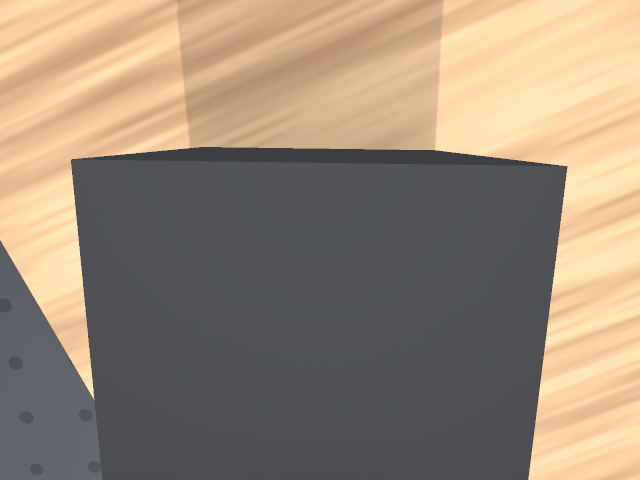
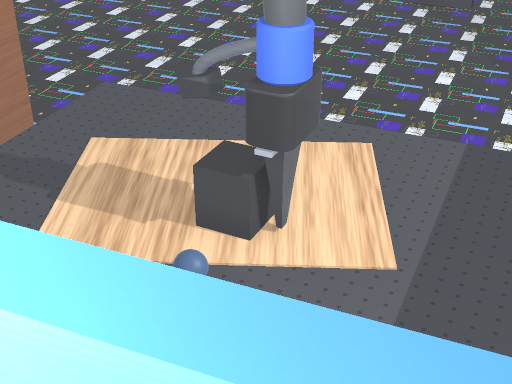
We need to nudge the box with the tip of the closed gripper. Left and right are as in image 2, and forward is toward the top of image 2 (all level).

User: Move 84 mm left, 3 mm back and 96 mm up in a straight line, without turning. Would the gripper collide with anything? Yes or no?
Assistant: Yes
